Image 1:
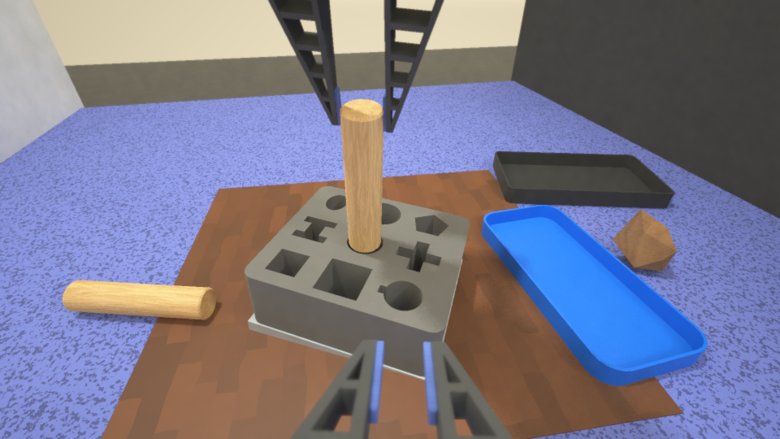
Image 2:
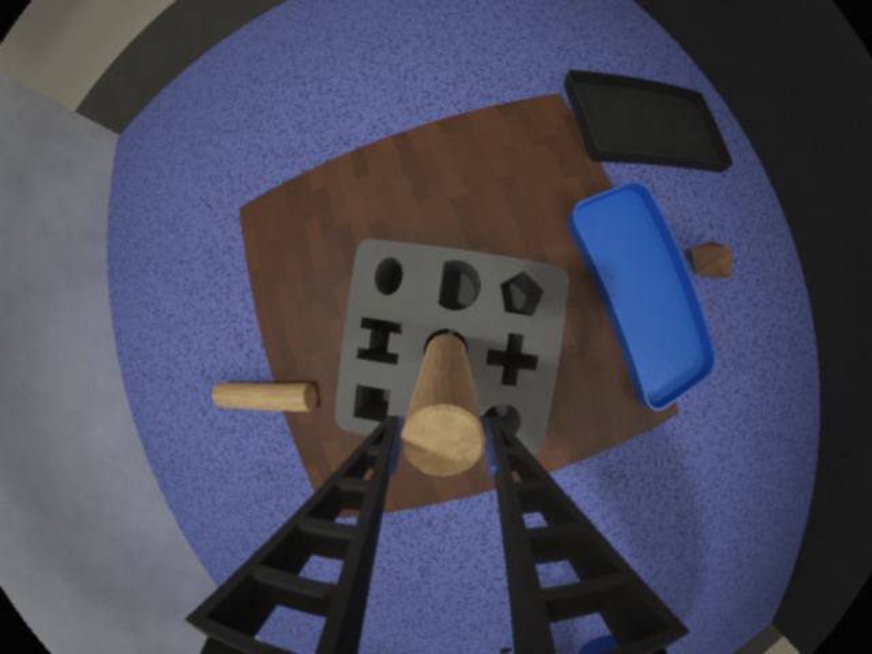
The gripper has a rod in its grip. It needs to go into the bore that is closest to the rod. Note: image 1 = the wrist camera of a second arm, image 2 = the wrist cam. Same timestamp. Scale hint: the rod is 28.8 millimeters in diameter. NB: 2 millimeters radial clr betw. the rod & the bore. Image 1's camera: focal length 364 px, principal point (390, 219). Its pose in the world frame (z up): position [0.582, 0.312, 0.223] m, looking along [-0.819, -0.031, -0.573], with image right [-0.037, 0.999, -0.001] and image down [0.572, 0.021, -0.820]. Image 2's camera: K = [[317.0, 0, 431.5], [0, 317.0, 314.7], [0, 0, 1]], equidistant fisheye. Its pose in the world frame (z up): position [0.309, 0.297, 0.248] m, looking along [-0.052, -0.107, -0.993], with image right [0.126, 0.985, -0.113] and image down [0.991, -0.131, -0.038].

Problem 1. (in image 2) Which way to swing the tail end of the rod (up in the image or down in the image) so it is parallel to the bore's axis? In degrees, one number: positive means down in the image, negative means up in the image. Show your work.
Tip at (446, 353)
50 mm back along its center line: (445, 374)
If it were straight, that would be at (446, 361)
The difference has a component of 13.1 px down in the image
At about 1.73 px/mm, that's 13.1 / 1.73 = 7.6 mm
Its tail end leans asin(7.6 / 50) = 9° that way, so its tip points up in the image
Answer: -9
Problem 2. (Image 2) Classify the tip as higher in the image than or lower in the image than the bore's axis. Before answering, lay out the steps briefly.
Tip at (446, 353), bore at (446, 351)
Gap along the axis ≈ 2.1 mm
Pushed straight in, it lands at (446, 353)
Its miss has a component of 2.1 px down in the image
Scale that way ≈ 1.36 px/mm
Offset = 2.1 / 1.36 = 1.5 mm
Answer: Lower
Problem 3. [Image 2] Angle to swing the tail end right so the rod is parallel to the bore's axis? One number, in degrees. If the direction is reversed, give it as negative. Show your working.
Tip at (446, 353)
50 mm back along its center line: (445, 374)
If it were straight, that would be at (446, 361)
The difference has a component of 0.7 px left
At about 1.76 px/mm, that's 0.7 / 1.76 = 0.4 mm
Its tail end leans asin(0.4 / 50) = 0° that way
Answer: 0
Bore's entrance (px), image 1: (365, 242)
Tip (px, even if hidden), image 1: (365, 241)
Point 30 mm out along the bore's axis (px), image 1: (366, 215)
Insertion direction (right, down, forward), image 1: [-0.07, 0.81, 0.59]
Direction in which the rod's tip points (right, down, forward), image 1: [-0.03, 0.71, 0.70]
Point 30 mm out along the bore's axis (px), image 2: (446, 355)
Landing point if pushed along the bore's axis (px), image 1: (364, 243)
